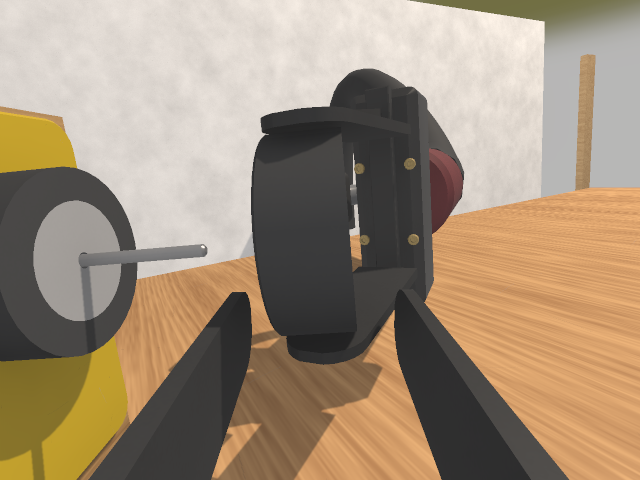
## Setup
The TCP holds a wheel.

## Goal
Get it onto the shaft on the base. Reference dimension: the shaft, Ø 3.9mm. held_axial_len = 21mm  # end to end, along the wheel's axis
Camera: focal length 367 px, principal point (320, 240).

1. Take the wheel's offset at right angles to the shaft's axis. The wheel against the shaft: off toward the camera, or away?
toward the camera
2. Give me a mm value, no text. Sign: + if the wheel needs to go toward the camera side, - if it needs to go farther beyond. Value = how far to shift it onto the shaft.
-1.6
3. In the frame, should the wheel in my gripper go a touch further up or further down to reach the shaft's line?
down
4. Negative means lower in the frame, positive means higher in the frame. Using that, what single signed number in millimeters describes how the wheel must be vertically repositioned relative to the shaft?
-2.6 mm
